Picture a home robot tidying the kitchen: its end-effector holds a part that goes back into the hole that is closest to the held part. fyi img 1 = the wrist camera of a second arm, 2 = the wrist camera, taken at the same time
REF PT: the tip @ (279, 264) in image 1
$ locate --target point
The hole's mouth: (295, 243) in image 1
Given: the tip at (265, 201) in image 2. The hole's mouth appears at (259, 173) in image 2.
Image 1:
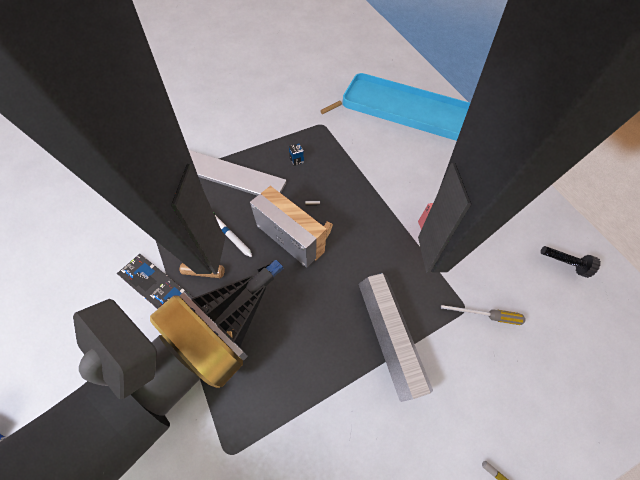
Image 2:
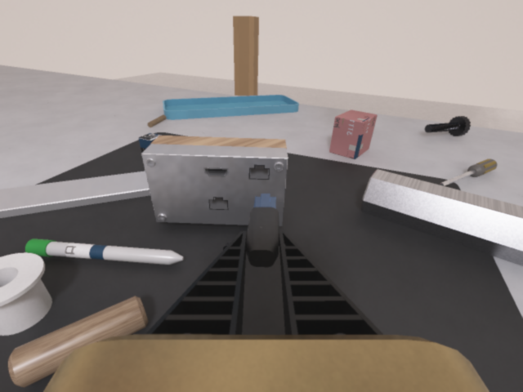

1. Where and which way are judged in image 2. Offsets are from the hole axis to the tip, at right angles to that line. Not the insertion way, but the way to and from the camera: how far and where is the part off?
2 mm too far from the camera
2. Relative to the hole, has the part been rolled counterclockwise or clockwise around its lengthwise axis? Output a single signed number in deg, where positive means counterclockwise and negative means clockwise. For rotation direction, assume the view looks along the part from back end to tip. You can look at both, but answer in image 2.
2
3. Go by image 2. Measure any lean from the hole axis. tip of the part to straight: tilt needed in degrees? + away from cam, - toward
+2°
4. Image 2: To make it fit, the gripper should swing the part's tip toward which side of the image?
Left
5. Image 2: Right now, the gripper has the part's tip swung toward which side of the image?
Right
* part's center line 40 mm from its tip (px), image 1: (252, 288)
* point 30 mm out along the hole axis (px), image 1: (276, 260)
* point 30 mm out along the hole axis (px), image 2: (257, 197)
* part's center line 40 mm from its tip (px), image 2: (262, 252)
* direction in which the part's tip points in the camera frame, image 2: [0.06, -0.56, 0.83]
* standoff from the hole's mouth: 30 mm
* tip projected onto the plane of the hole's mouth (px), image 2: (265, 177)
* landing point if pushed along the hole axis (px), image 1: (297, 246)
